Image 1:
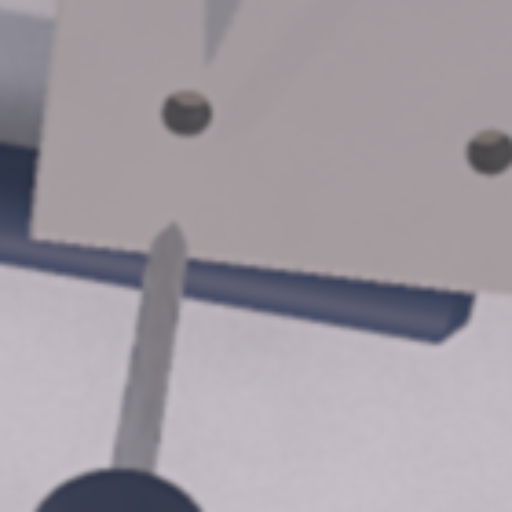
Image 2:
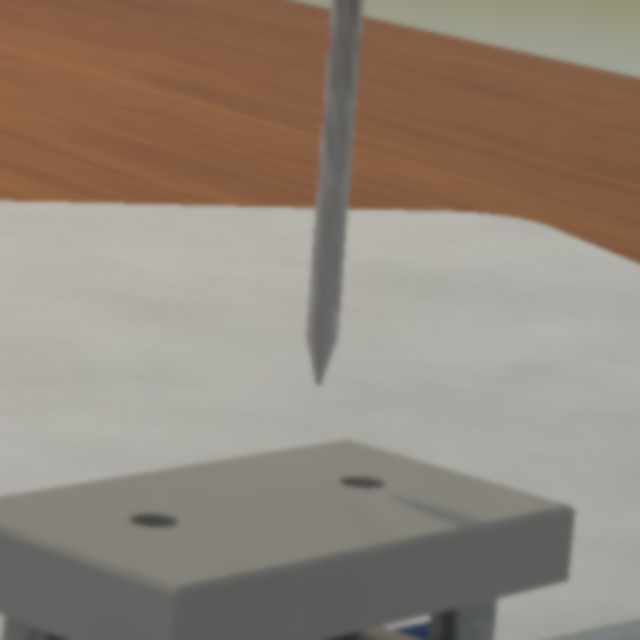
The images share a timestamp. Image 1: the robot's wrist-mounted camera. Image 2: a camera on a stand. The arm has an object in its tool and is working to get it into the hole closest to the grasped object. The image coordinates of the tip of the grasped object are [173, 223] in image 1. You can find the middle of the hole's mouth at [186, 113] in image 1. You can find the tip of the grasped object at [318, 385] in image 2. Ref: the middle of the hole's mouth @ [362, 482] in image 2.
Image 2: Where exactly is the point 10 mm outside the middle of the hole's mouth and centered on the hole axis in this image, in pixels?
[375, 354]

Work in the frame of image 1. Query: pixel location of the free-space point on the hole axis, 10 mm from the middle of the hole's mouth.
[176, 169]

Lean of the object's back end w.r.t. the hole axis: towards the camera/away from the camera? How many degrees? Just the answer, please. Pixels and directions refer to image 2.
Away, 1 deg

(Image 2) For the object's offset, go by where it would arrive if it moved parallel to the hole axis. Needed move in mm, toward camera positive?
3.6 mm

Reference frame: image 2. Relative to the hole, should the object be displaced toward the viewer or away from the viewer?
Toward the viewer

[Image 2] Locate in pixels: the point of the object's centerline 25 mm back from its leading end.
[342, 66]

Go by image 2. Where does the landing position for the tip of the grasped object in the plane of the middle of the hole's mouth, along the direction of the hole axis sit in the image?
[309, 467]

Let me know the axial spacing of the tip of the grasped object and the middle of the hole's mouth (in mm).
6.5 mm

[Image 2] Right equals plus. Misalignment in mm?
-4.2 mm

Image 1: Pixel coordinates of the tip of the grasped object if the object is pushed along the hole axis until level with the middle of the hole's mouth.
[180, 185]

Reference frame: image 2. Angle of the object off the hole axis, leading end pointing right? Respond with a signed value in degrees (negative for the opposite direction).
1
